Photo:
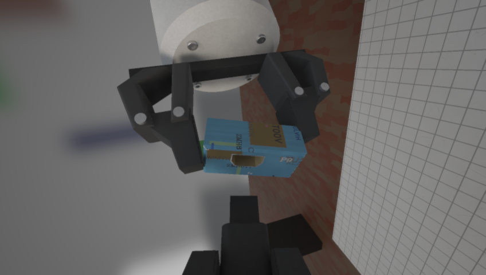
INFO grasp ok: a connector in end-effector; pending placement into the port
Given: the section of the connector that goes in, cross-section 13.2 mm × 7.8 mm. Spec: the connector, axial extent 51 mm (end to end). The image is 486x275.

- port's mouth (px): (246, 161)
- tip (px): (243, 198)
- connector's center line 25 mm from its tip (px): (245, 258)
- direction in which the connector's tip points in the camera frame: [-0.03, -0.76, 0.65]
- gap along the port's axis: 8.7 mm
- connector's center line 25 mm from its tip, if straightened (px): (245, 258)
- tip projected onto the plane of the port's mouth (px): (242, 182)
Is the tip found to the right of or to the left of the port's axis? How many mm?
left, 2.3 mm
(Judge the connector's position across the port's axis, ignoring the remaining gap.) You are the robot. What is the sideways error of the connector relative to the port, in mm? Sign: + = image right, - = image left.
-2.3 mm
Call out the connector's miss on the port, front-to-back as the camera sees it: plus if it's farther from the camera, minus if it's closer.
+20.7 mm
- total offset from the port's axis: 20.8 mm
